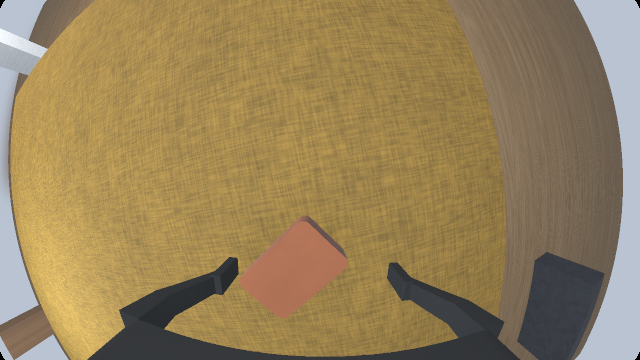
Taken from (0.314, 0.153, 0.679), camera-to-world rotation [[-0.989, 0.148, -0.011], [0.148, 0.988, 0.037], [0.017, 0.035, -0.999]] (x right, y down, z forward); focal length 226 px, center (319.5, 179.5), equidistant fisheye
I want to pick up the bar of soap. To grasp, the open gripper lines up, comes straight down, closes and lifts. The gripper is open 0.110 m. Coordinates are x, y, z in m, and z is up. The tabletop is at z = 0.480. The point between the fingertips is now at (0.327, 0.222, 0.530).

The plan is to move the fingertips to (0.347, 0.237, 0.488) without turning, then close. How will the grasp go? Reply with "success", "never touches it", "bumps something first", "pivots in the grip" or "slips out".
success

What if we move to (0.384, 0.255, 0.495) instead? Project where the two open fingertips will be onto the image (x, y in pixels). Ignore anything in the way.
(206, 284) and (317, 296)

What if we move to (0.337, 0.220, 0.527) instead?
(227, 261) and (373, 268)
